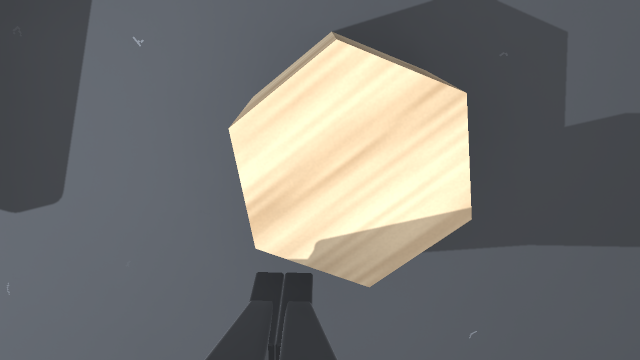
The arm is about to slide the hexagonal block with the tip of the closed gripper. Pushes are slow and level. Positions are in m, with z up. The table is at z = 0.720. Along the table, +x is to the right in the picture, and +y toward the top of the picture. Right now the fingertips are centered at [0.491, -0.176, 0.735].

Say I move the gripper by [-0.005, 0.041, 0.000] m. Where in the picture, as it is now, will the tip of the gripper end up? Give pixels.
[265, 167]

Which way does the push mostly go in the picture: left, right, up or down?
up

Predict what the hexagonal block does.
It slides, and turns clockwise by about 25° (seen from above).
